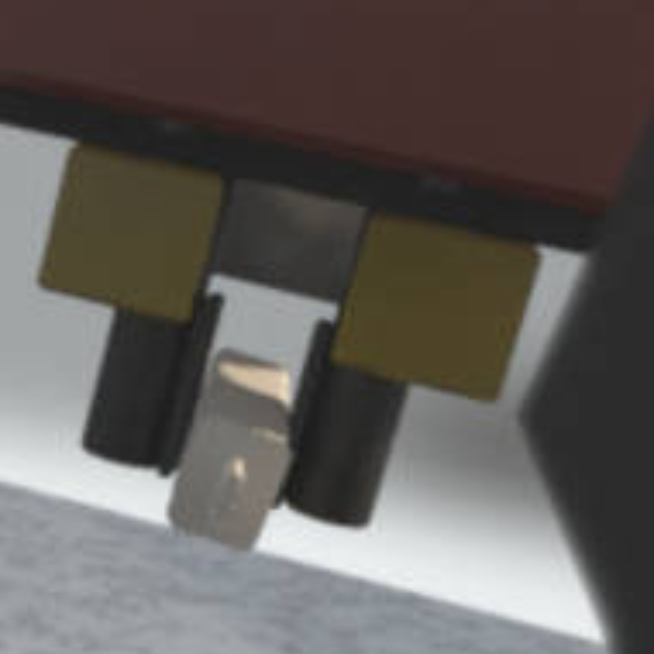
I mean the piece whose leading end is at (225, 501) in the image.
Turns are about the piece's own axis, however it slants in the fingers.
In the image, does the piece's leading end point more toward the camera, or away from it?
toward
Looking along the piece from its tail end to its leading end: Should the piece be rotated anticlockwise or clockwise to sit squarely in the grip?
clockwise
